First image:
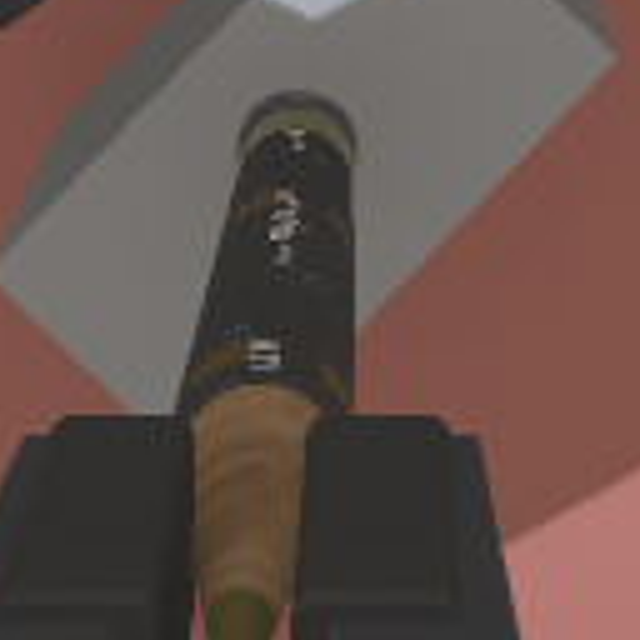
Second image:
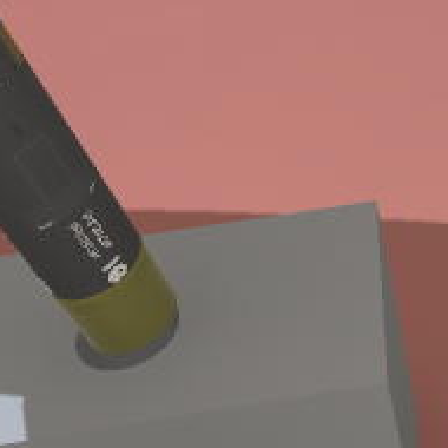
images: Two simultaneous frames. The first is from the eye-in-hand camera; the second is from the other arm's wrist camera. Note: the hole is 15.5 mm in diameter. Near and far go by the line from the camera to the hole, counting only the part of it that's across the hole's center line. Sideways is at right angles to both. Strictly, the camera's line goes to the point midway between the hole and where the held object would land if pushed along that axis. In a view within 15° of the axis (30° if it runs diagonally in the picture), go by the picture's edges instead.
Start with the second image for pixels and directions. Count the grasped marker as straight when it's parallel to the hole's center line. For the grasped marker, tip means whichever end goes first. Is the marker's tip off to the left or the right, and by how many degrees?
The right, 9°
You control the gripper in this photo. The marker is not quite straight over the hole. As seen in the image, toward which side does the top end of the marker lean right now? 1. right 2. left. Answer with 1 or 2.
2
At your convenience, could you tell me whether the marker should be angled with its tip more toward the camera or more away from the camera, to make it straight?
Toward
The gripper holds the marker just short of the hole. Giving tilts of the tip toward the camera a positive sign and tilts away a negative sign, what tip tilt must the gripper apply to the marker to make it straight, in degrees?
+2°
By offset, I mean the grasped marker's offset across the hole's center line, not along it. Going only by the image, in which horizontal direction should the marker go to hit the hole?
Leftward
